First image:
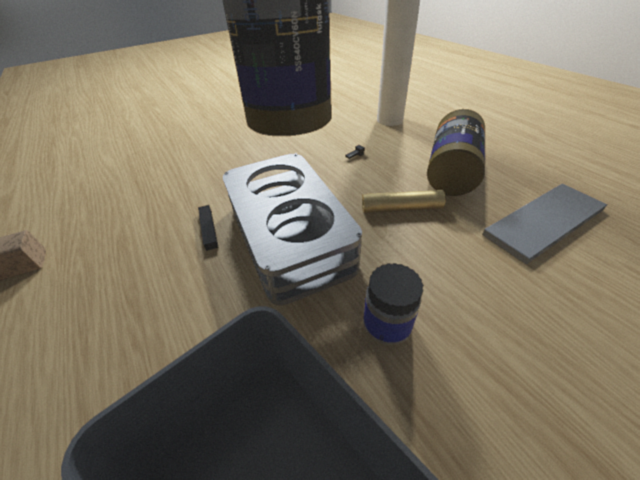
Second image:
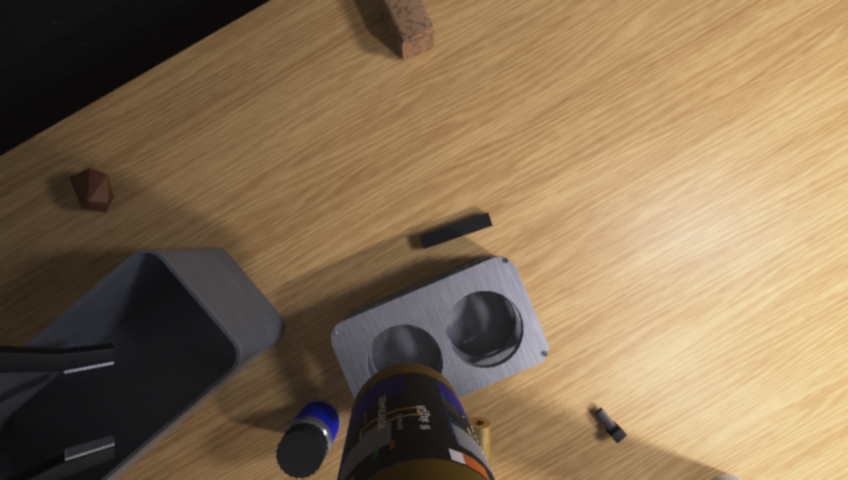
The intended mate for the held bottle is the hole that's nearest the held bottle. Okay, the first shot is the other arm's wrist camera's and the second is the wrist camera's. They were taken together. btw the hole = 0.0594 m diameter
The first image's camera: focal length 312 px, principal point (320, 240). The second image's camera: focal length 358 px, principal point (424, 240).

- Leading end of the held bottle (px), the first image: (289, 121)
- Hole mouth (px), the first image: (300, 218)
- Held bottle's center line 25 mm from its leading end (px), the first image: (285, 82)
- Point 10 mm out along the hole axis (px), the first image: (299, 209)
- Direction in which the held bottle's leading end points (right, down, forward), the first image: [0.05, 0.78, 0.63]
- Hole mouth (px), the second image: (404, 363)
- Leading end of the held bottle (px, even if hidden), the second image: (406, 416)
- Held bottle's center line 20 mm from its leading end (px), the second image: (408, 436)
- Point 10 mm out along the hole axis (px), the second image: (403, 367)
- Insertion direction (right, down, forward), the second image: [0.00, 0.00, 1.00]
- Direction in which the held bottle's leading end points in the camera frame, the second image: [-0.10, 0.01, 0.99]
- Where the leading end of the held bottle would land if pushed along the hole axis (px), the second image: (411, 362)
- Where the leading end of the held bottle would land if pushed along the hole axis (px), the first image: (300, 214)
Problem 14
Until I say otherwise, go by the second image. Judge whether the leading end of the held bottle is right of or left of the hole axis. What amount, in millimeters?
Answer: 5 mm right
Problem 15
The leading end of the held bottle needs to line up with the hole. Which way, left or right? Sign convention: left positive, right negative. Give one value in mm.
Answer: 5
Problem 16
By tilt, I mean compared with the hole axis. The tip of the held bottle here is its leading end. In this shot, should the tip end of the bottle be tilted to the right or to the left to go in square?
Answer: It should be tilted to the right.
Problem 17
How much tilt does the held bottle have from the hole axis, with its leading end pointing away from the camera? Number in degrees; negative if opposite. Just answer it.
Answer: 1
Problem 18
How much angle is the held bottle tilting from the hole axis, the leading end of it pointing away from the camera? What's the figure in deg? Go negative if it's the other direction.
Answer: 1
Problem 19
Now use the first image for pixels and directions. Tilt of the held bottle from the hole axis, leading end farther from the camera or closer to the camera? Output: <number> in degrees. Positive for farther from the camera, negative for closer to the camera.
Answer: -6
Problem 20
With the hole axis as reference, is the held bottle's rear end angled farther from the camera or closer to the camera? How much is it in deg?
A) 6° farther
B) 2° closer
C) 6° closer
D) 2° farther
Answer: A
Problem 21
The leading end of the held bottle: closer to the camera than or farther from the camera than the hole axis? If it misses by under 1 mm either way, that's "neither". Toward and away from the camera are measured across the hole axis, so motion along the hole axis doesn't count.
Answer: Farther
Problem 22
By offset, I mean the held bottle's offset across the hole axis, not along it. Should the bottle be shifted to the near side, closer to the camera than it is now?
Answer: Yes
